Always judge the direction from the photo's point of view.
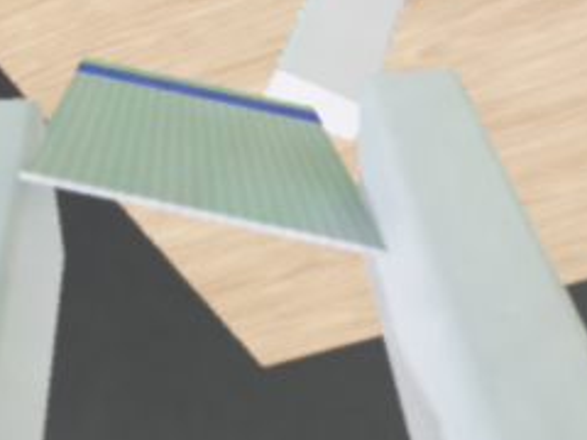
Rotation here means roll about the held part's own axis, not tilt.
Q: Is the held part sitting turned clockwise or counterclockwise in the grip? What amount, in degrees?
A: Clockwise, 17°

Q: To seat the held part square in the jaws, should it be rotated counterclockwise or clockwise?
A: Counterclockwise
